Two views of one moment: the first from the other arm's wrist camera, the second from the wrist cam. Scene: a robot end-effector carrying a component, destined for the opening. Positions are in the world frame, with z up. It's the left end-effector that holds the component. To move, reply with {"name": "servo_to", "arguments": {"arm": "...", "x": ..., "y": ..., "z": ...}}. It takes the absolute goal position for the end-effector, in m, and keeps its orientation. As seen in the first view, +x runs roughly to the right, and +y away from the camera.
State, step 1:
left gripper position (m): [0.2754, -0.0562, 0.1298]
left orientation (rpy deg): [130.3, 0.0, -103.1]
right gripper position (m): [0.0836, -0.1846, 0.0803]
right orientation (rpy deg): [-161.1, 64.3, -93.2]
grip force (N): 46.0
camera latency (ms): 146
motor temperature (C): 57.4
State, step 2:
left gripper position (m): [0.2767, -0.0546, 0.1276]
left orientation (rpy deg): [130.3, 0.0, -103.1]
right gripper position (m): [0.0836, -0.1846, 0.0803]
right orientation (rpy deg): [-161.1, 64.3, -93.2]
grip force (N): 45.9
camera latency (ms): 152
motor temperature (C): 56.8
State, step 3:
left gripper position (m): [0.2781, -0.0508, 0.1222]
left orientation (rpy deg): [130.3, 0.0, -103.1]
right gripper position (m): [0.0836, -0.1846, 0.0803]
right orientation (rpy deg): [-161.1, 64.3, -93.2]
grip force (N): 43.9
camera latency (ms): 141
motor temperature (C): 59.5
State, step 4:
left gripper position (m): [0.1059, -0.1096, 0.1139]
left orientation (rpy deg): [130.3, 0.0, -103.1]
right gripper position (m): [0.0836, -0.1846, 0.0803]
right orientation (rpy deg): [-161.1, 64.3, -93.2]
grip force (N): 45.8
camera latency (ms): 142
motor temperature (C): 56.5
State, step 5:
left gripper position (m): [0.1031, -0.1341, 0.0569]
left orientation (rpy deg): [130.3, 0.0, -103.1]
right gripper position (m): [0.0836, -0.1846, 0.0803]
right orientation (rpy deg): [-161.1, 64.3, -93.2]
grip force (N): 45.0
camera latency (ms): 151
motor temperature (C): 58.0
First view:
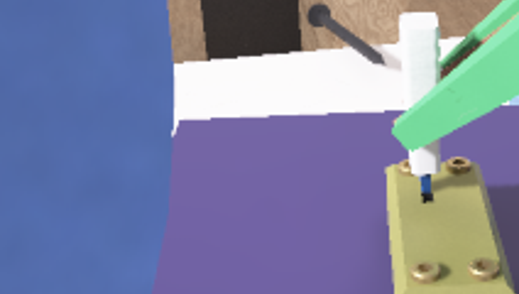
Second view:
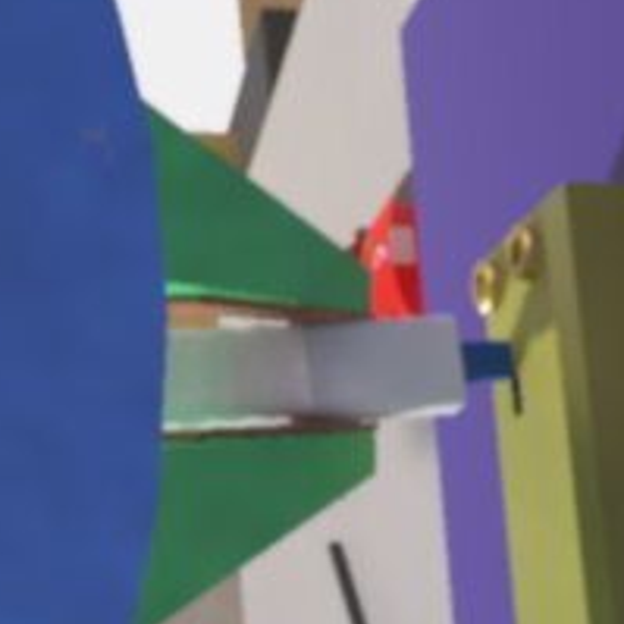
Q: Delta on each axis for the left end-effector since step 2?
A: [-0.1736, -0.0795, -0.0707]
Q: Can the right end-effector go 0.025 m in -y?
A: {"name": "servo_to", "arguments": {"arm": "right", "x": 0.0836, "y": -0.2096, "z": 0.0803}}
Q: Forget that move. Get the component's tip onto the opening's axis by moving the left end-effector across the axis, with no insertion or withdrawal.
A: {"name": "servo_to", "arguments": {"arm": "left", "x": 0.1032, "y": -0.1378, "z": 0.0569}}
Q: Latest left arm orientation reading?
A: [130.3, 0.0, -103.1]
